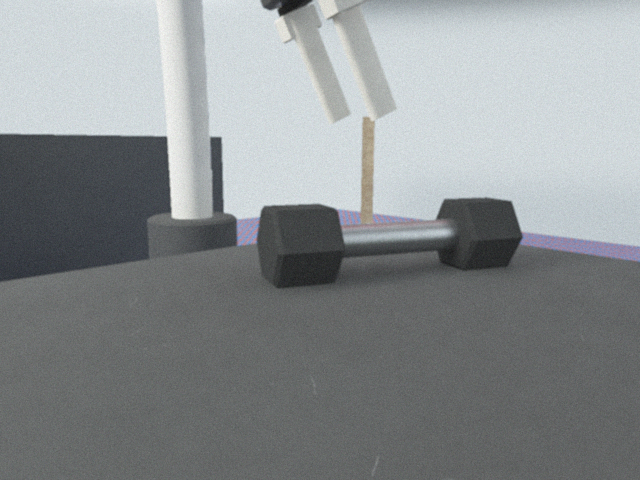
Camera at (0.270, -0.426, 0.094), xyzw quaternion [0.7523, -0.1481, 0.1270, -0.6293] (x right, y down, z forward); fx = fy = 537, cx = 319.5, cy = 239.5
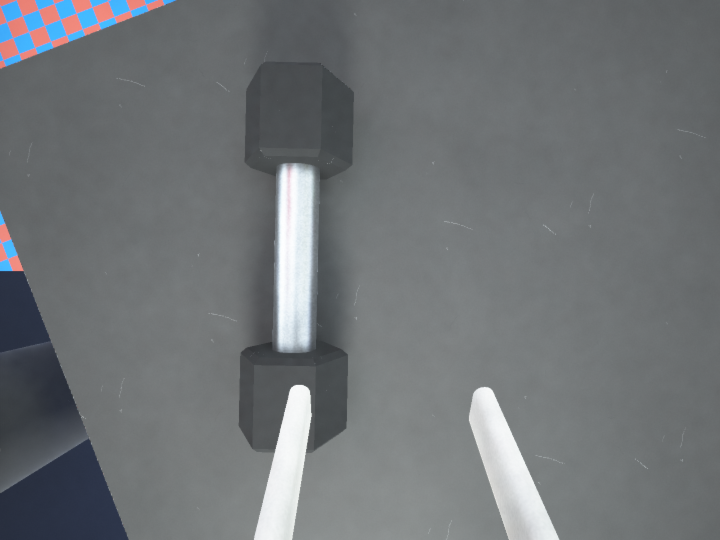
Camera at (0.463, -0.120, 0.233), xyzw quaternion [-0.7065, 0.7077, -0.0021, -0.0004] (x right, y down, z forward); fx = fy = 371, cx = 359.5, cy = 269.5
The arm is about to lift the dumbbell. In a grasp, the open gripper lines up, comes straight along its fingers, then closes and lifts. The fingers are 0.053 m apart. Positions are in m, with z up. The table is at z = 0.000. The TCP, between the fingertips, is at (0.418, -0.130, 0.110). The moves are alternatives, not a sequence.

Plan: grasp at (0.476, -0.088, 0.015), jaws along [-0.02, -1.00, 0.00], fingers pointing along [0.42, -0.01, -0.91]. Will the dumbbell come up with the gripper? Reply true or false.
true

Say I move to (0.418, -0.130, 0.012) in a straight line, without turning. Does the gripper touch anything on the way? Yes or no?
Yes

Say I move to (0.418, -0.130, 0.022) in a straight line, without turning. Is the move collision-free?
No.

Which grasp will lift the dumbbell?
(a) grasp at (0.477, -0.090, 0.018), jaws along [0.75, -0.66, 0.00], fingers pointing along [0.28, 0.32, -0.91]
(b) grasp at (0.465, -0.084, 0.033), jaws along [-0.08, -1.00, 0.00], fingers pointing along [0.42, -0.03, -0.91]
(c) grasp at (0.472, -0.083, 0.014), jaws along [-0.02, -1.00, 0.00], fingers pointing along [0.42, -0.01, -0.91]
(c)

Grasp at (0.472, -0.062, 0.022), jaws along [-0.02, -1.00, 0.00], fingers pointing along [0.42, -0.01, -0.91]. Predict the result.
A finger hits the dumbbell on the way in.

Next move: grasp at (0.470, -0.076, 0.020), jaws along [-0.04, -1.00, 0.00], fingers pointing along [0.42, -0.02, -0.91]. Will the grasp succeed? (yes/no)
yes
